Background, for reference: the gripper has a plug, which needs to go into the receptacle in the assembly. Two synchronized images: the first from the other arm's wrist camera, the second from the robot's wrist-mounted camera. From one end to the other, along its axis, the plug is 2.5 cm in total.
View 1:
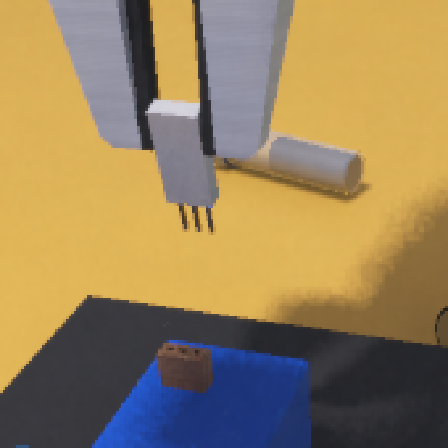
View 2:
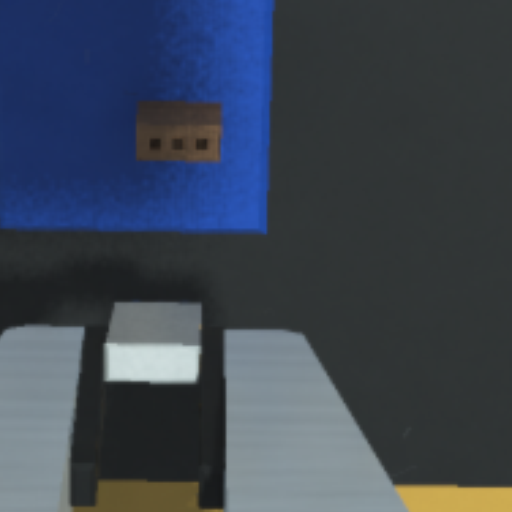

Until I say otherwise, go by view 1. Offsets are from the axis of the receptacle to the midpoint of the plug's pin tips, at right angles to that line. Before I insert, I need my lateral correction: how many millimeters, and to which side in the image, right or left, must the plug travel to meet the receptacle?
5.4 mm, left

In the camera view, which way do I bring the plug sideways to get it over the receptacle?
To the left

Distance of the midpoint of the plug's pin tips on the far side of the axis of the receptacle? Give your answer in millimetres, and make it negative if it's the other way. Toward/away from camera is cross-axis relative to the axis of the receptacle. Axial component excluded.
8.2

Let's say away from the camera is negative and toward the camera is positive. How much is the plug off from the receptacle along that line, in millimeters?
-8.2 mm

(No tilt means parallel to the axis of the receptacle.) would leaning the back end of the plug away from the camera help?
yes
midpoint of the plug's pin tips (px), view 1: [199, 230]
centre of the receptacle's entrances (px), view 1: [183, 350]
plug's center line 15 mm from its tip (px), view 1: [185, 159]
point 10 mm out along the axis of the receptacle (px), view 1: [177, 304]
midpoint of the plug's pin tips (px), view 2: [160, 304]
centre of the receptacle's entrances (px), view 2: [178, 144]
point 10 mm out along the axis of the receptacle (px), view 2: [176, 179]
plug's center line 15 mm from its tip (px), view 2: [155, 339]
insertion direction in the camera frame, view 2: [0.01, -0.42, 0.91]
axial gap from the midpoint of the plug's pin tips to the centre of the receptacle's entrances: 19.9 mm
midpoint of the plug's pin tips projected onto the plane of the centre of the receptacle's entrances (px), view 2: [164, 225]
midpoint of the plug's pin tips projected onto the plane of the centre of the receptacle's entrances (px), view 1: [208, 324]
